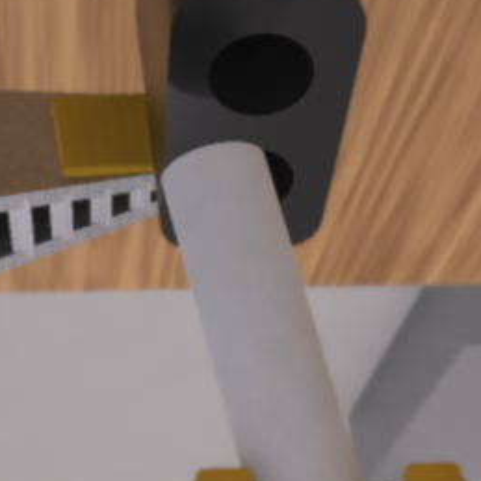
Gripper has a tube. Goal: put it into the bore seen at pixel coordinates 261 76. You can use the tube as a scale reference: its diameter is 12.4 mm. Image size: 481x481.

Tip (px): [213, 169]
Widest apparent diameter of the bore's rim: 106 px
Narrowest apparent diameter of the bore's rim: 81 px
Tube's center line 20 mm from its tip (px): [258, 326]
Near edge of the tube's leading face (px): [209, 145]
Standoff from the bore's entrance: 11 mm

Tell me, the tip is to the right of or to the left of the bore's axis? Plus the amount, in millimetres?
8 mm left

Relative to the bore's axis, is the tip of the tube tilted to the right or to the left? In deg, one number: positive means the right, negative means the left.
-6

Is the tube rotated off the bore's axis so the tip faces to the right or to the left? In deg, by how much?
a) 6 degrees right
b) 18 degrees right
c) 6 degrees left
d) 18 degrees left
c

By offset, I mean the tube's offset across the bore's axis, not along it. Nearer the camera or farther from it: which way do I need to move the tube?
Nearer the camera.

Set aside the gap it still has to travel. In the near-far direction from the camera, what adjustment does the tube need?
Move it nearer the camera.

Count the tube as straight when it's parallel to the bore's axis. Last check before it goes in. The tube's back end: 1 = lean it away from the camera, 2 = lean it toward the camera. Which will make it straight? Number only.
2

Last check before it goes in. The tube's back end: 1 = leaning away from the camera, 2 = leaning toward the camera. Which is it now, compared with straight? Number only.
1
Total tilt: 19 degrees
